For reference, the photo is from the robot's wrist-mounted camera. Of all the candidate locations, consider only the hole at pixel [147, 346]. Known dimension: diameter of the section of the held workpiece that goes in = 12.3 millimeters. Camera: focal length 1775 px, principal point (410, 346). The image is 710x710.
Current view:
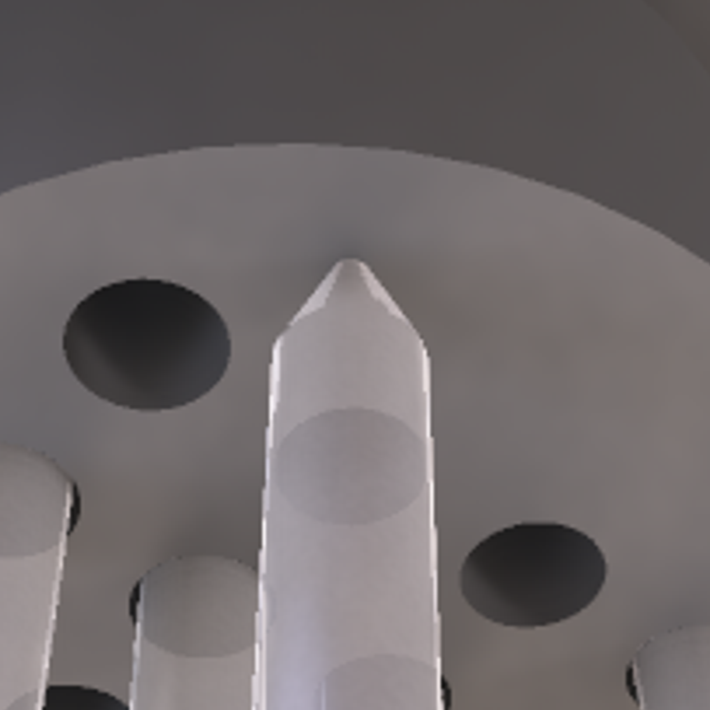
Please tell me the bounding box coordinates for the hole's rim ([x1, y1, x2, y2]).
[63, 278, 230, 410]

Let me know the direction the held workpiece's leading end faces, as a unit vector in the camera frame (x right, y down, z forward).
[-0.02, -0.67, 0.74]

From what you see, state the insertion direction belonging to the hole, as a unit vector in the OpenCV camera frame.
[-0.06, -0.61, 0.79]

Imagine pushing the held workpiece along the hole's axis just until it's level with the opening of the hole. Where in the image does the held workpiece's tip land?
(350, 271)

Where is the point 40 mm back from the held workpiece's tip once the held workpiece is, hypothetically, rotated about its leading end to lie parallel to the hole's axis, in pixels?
(369, 625)

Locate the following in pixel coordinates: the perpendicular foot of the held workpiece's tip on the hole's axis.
(147, 348)

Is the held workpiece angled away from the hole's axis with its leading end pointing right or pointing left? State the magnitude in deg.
right, 1.8°

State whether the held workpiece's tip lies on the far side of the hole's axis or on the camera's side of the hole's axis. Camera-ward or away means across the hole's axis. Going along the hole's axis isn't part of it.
camera's side

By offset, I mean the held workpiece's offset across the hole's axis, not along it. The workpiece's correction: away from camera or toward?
Away from the camera.

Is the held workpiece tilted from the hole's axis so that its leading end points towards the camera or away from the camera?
towards

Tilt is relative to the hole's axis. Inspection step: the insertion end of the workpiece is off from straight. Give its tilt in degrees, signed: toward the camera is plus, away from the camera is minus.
4.8°
